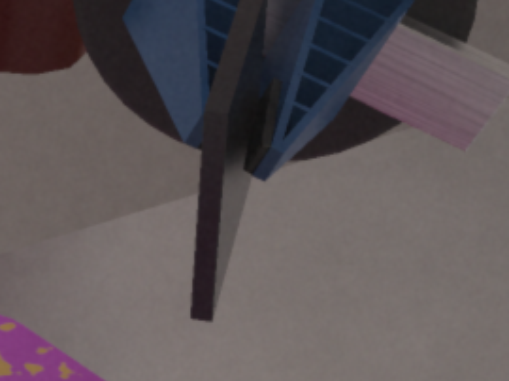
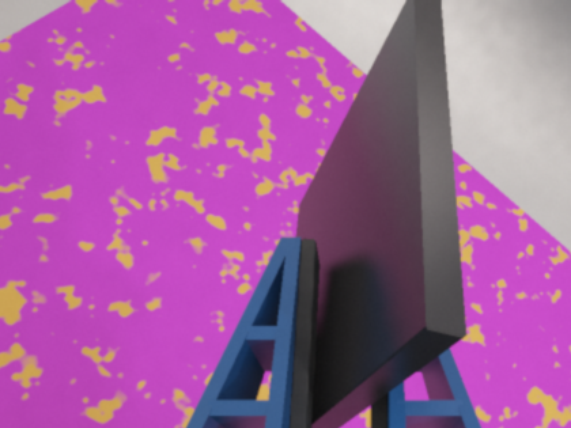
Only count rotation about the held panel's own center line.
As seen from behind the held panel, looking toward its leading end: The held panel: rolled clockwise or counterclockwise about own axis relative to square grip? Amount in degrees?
clockwise, 24°
